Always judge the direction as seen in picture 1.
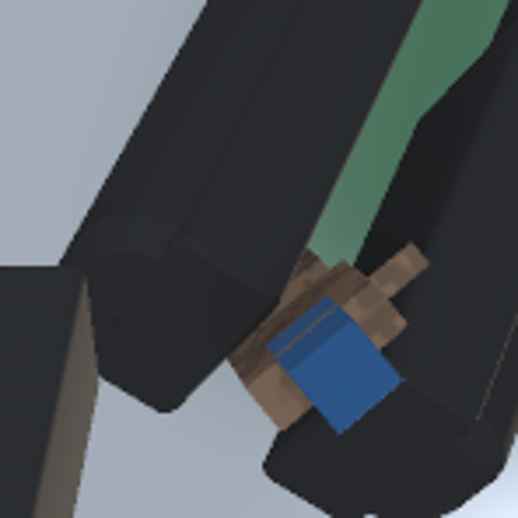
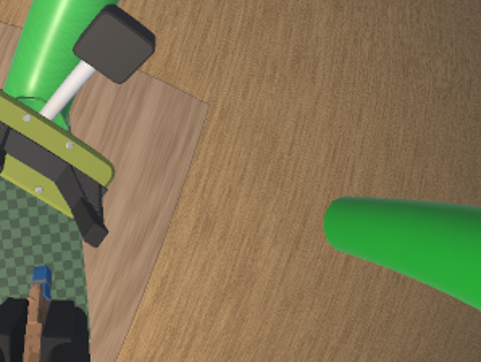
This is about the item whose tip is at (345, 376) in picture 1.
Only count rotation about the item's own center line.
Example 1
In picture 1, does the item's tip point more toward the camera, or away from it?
Toward

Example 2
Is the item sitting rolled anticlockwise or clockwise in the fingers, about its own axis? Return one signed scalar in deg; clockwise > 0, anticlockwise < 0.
+18
